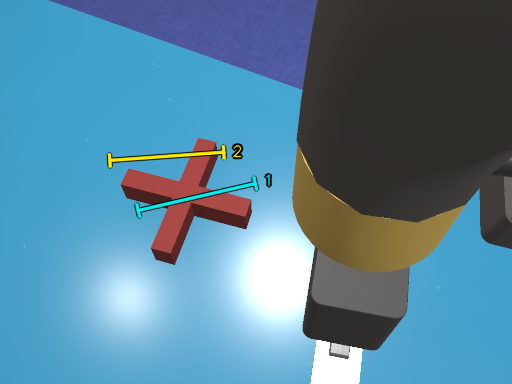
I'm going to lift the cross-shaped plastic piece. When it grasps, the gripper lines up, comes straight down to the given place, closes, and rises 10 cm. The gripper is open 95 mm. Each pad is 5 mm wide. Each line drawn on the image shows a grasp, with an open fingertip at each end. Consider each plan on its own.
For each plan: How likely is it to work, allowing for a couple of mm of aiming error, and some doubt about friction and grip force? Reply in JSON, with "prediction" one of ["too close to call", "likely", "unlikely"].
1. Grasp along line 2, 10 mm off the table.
{"prediction": "likely"}
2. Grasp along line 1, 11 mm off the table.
{"prediction": "likely"}
